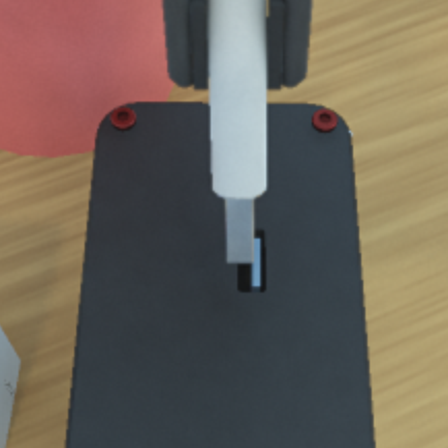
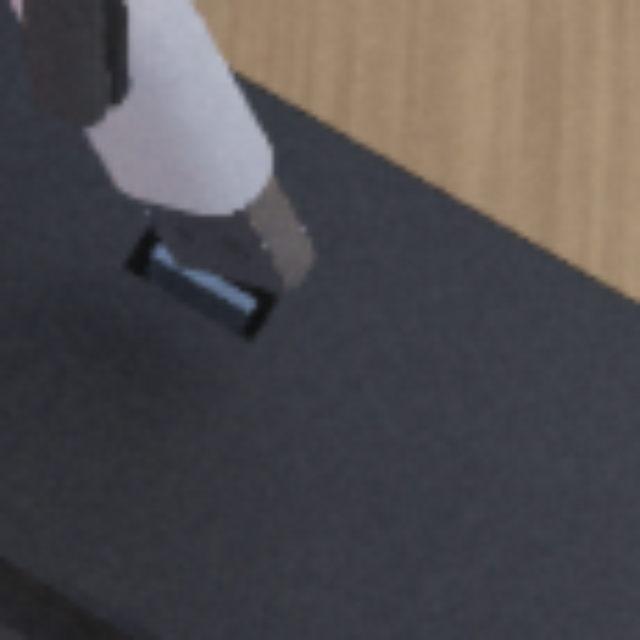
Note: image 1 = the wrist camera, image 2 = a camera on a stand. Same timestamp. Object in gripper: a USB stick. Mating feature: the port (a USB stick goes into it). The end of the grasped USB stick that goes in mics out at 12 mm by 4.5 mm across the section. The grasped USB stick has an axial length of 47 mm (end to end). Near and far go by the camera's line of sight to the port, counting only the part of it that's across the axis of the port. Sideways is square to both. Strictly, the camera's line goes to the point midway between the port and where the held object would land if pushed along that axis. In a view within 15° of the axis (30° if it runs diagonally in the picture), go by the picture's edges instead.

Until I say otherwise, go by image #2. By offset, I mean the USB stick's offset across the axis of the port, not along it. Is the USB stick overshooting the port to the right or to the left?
right

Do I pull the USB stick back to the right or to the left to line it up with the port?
left

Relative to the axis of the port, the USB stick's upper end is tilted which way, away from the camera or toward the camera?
Away

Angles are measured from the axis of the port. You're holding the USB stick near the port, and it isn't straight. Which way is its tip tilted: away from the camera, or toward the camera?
toward

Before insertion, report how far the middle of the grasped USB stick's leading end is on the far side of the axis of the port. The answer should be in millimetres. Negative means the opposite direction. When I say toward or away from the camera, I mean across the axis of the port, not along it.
-2.8

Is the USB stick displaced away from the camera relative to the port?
No

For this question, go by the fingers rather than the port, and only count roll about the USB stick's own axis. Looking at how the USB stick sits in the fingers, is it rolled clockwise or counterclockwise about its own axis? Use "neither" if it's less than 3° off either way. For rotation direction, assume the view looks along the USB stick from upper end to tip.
neither

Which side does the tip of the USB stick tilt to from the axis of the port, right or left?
Right
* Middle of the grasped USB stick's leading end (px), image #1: [240, 245]
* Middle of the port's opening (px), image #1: [251, 260]
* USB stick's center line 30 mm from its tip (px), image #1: [237, 73]
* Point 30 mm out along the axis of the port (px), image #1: [257, 171]
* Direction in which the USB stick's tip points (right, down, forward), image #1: [0.01, 0.88, 0.47]
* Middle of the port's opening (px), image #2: [201, 282]
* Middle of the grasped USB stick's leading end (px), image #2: [246, 261]
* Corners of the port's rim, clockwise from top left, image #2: [151, 221], [280, 297], [251, 343], [121, 266]
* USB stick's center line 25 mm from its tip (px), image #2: [138, 69]
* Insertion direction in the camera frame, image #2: [-0.06, 0.58, 0.82]
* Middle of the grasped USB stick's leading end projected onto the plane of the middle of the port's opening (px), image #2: [222, 322]
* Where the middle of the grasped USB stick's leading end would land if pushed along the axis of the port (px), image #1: [239, 276]
